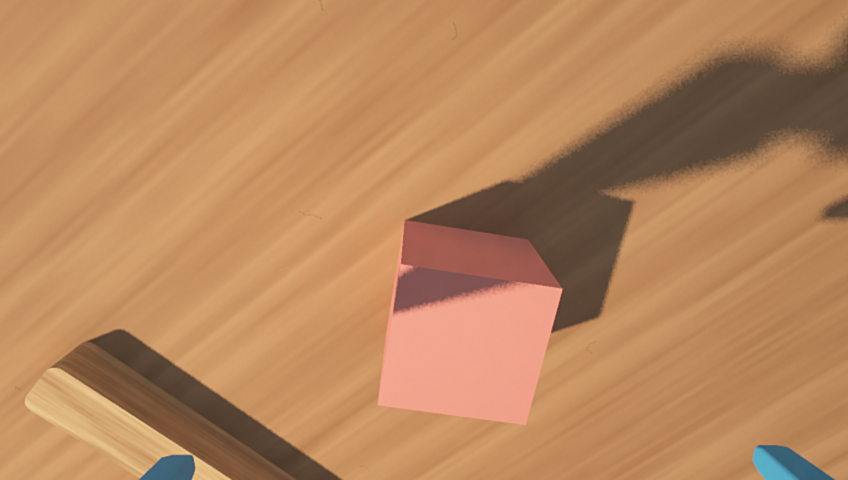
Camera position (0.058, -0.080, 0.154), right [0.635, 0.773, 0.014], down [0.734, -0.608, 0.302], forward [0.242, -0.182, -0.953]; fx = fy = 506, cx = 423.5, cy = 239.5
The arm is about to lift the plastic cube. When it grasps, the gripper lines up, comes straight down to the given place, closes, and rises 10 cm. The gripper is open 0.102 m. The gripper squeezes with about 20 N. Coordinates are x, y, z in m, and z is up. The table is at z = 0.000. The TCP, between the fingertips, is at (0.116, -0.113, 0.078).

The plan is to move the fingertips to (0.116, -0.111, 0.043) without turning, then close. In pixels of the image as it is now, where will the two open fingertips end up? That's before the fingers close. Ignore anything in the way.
(263, 356) and (675, 350)

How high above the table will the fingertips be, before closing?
0.043 m

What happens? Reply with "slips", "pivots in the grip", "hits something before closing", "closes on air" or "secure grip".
closes on air
